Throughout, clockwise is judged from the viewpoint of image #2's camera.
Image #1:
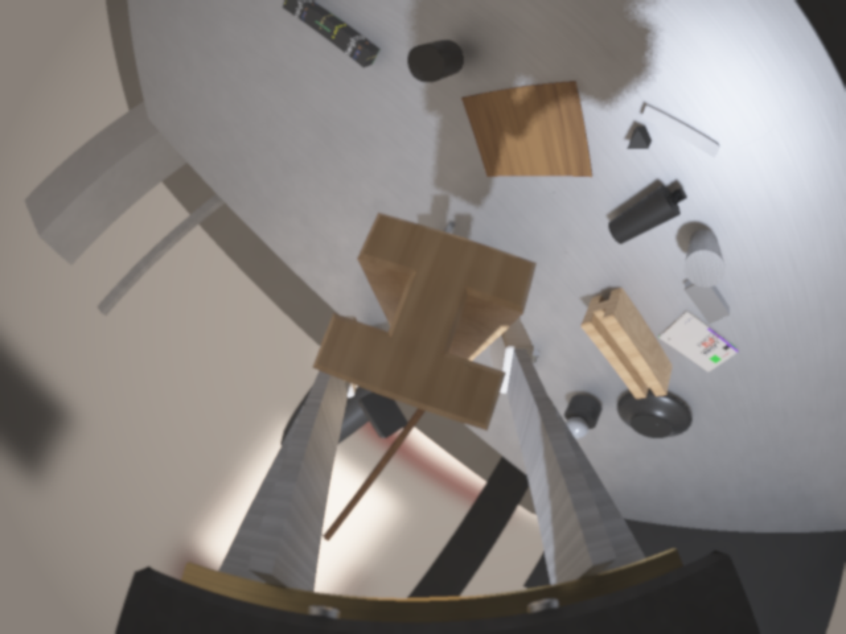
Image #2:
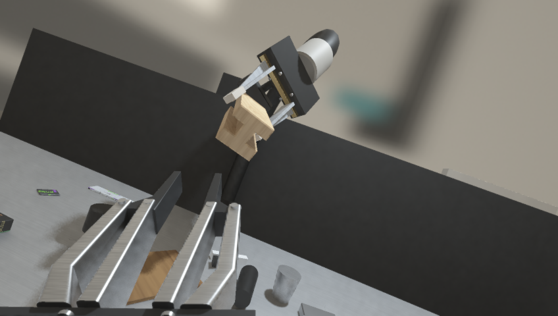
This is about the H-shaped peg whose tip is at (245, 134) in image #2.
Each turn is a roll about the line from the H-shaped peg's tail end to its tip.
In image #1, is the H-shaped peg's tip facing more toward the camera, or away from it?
away
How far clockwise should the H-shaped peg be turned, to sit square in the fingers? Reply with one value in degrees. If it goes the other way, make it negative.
21
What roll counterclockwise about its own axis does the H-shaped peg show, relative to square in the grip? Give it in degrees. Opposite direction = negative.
21
